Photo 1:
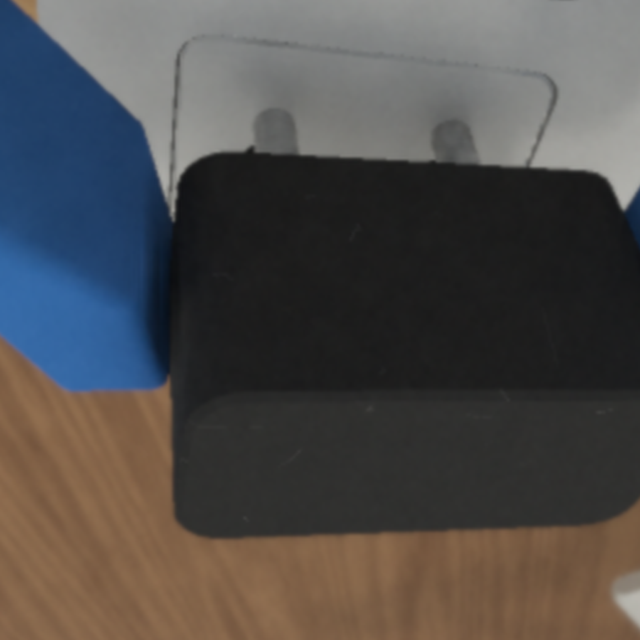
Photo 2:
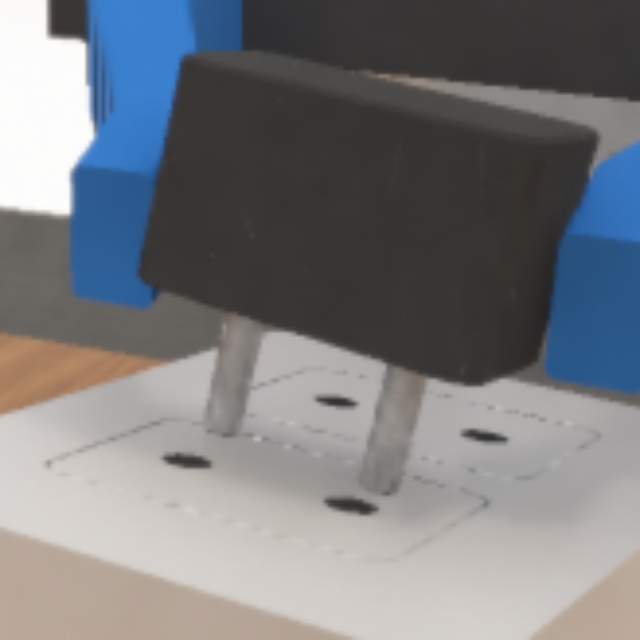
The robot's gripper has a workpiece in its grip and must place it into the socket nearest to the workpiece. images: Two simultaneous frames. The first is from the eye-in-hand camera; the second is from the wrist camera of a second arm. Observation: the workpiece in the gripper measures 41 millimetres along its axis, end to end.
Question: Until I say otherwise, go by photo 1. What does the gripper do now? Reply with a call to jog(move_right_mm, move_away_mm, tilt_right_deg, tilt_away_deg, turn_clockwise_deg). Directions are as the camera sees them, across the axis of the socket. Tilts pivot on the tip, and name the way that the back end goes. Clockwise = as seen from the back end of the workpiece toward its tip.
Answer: jog(-1.7, 7.0, -5, -1, -1)
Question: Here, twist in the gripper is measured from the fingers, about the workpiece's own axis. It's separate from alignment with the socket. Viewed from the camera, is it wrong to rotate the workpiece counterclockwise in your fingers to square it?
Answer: No
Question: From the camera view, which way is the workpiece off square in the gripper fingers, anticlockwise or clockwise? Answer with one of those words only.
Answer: clockwise
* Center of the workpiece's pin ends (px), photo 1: (363, 127)
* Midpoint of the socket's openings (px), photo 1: (350, 170)
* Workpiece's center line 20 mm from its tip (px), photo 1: (395, 271)
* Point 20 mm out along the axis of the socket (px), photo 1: (360, 310)
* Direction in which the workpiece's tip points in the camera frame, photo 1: [-0.13, -0.75, 0.65]
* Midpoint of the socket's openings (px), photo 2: (267, 482)
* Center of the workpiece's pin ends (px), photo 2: (296, 459)
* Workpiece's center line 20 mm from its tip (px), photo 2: (339, 284)
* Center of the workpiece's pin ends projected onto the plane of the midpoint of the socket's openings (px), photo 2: (295, 469)
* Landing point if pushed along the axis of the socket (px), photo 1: (362, 119)
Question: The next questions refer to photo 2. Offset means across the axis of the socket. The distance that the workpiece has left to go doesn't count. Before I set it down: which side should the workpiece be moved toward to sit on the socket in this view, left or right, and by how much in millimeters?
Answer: Left, 2.7 millimeters
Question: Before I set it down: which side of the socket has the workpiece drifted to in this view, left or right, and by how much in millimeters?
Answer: Right, 2.7 millimeters
